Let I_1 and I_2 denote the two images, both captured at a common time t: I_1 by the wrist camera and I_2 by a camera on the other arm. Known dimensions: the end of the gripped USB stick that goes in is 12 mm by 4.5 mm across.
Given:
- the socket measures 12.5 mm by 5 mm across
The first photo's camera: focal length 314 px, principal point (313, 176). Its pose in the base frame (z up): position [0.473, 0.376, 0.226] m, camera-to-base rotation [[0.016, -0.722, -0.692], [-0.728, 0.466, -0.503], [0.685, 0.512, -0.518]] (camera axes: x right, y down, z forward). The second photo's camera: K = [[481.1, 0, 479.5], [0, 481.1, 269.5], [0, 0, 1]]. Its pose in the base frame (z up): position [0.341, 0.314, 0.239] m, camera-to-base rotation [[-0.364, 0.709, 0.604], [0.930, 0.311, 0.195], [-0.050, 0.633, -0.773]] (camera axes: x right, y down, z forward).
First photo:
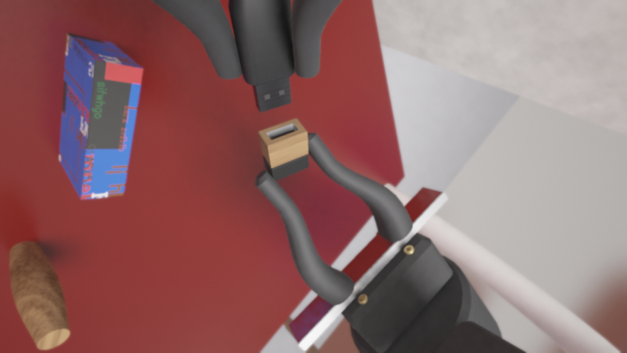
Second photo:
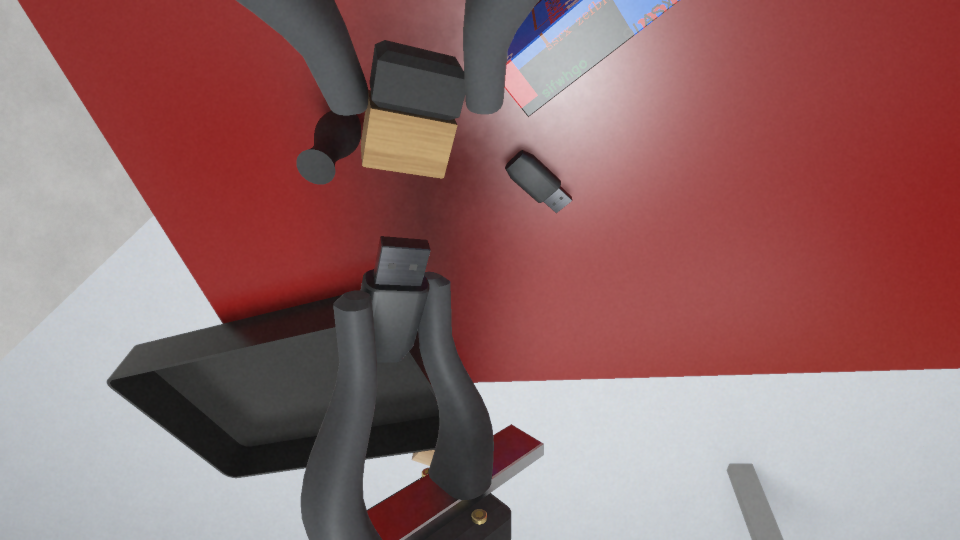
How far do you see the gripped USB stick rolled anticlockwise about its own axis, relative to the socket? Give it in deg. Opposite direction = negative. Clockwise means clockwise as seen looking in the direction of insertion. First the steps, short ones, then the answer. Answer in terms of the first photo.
Across its leading end, its midline runs from (258, 109) to (289, 100)
Matched to the socket, that would run from (258, 110) to (289, 99)
So it's rolled about 2° clockwise
So: -2
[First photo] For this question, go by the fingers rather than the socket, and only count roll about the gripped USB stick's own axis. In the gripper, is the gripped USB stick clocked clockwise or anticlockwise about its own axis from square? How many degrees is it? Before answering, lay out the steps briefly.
Across its leading end, its midline runs from (258, 109) to (289, 100)
Square in the fingers, that would run from (257, 105) to (290, 104)
So it's rolled about 25° anticlockwise
So: 25° anticlockwise
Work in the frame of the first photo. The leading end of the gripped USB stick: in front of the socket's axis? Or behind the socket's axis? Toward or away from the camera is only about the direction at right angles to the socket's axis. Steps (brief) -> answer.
The first photo: leading end at (274, 104), socket at (282, 131)
The second photo: leading end at (405, 242), socket at (401, 162)
Let g be the gap along the axis, d the offset away from the first photo's camera, and s the offset to the right in the first photo
s ≈ -1.9 mm
In the first photo it looks 9.7 mm out along the axis: 0.75 g + 0.66 d + 0.01 s = 9.7
In the second photo it looks 18.5 mm out along the axis: 0.9 g - 0.37 d + 0.21 s = 18.5
Solving: g = 18.4 mm, d = -6.2 mm
So: In front
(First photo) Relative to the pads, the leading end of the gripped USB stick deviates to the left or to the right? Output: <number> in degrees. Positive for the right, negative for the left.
+1
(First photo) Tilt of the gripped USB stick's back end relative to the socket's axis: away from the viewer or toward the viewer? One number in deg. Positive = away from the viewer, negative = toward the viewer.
0
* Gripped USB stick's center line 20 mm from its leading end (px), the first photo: (266, 51)
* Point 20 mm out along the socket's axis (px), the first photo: (277, 90)
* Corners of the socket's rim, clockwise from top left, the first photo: (266, 132), (293, 123), (298, 130), (271, 140)
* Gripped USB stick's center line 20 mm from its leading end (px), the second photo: (392, 302)
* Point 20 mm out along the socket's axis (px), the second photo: (387, 234)
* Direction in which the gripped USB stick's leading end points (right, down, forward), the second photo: [0.27, -0.77, -0.57]
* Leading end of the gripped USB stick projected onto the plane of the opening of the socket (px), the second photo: (421, 175)
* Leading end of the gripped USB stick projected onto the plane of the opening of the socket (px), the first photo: (279, 142)
